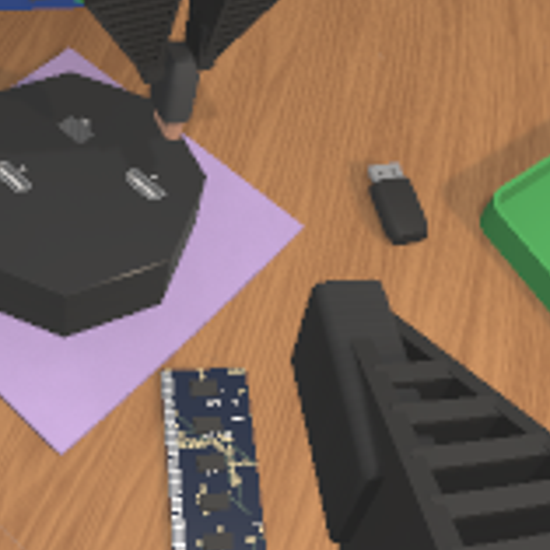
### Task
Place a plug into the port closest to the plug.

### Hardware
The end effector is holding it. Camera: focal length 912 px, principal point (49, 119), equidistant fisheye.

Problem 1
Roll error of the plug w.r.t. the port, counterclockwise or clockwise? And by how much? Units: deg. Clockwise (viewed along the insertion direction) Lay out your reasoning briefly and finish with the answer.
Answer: Across its bottom, its midline runs from (159, 126) to (171, 123)
Matched to the port, that would run from (161, 128) to (170, 121)
So it's rolled about 27° clockwise
=> clockwise, 27°
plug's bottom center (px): (165, 125)
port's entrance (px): (144, 185)
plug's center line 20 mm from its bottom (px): (173, 81)
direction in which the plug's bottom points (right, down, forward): [-0.04, 0.69, 0.73]
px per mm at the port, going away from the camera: 2.3
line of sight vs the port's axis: 36°
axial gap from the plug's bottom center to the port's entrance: 32.5 mm
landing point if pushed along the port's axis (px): (155, 183)
